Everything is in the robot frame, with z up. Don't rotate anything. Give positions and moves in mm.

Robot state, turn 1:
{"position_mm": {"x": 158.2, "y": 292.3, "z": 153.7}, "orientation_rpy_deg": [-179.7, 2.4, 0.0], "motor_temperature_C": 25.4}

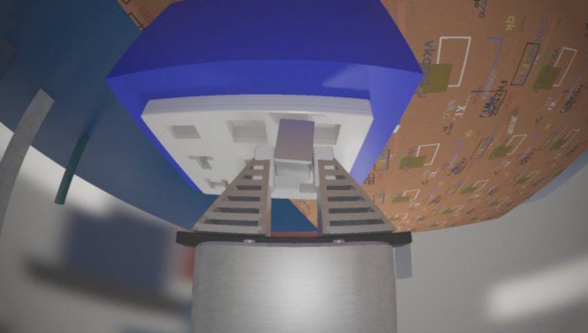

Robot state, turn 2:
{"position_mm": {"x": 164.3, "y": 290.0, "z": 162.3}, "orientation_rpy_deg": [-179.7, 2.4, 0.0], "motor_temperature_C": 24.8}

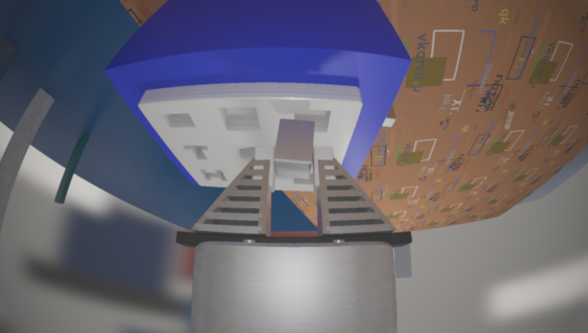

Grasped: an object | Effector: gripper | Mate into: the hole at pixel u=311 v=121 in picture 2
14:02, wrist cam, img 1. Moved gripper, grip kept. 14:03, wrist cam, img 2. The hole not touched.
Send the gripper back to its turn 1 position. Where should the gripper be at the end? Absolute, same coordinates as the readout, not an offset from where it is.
{"x": 158.2, "y": 292.3, "z": 153.7}
